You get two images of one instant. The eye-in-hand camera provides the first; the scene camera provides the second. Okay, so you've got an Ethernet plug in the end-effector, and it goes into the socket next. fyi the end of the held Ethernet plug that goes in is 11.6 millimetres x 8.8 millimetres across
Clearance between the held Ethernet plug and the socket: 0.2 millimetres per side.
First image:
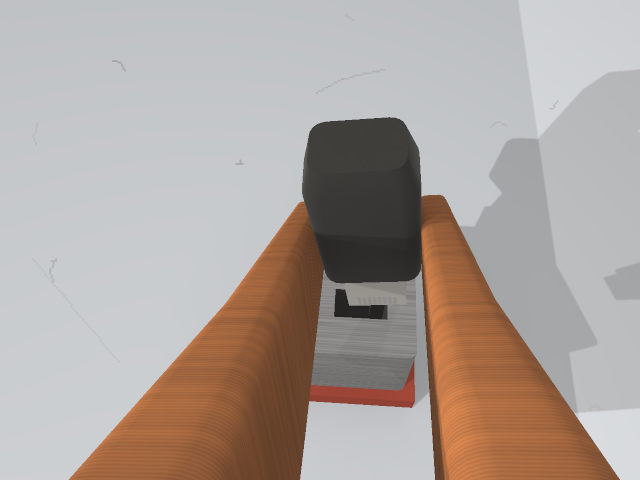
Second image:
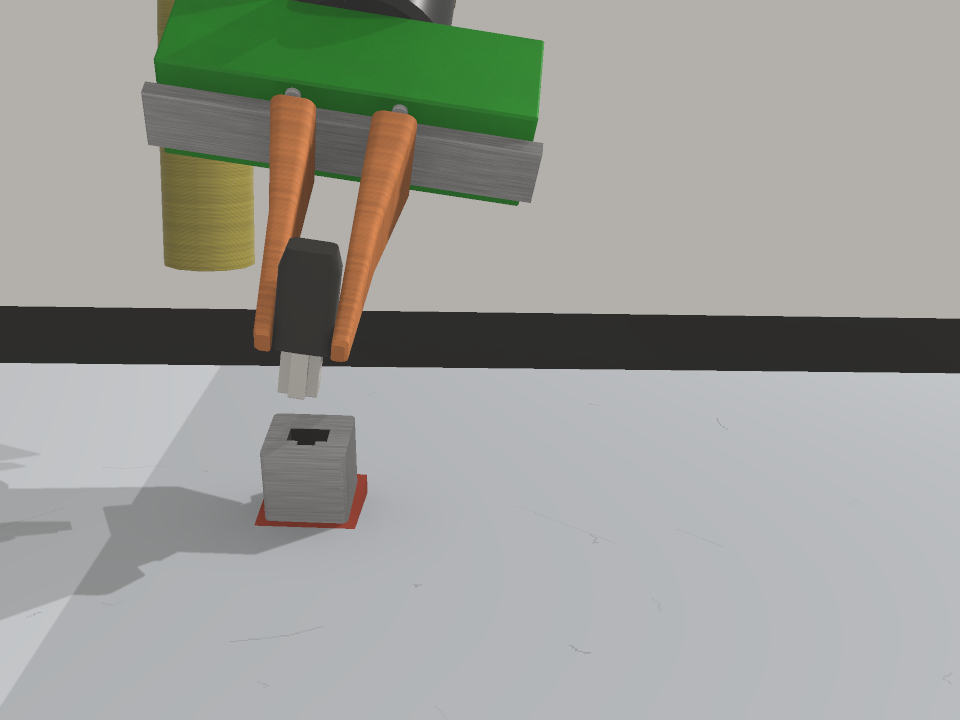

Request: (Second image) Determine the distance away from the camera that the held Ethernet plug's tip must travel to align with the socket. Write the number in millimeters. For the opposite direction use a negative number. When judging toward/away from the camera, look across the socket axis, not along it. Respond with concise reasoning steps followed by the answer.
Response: The second image: tip at (298, 390), socket at (308, 434)
The first image: tip at (377, 290), socket at (361, 304)
Let g be the gap along the axis, d the offset away from the second image's camera, and s the offset to the right in the second image
s ≈ -2.1 mm
In the second image it looks 13.4 mm out along the axis: 0.86 g + 0.52 d = 13.4
In the first image it looks 3.1 mm out along the axis: 0.43 g - 0.87 d - 0.25 s = 3.1
Solving: g = 13.4 mm, d = 3.7 mm
=> -3.7

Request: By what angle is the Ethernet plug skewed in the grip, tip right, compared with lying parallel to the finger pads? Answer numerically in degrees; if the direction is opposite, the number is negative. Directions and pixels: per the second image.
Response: 0
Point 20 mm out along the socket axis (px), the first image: (366, 261)
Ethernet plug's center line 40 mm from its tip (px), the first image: (361, 172)
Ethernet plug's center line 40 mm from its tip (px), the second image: (310, 266)
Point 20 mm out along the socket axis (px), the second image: (305, 376)
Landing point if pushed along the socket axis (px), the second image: (301, 429)
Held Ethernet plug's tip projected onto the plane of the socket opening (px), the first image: (372, 317)
